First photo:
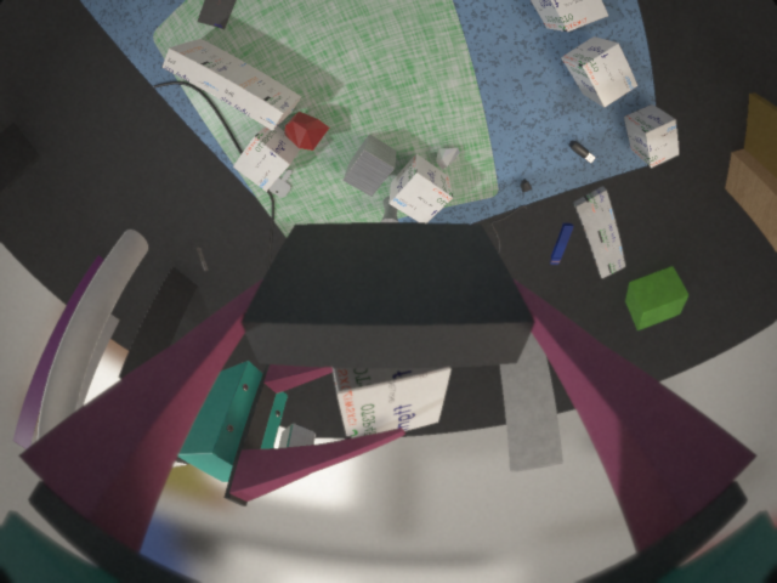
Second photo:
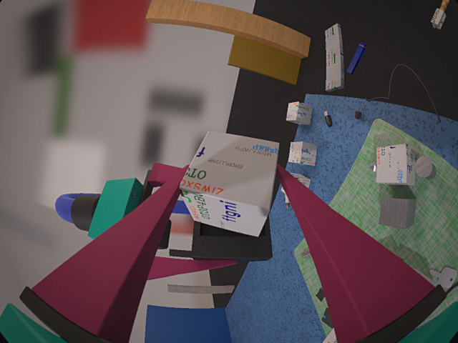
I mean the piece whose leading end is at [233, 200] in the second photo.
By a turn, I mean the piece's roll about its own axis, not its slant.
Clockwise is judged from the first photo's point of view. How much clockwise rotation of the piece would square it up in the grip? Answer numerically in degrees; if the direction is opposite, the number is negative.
15
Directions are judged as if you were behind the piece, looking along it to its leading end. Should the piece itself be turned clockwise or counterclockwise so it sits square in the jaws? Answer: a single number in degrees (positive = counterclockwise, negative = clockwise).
15
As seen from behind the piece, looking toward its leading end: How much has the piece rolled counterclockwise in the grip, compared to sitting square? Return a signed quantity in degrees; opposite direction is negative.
-15
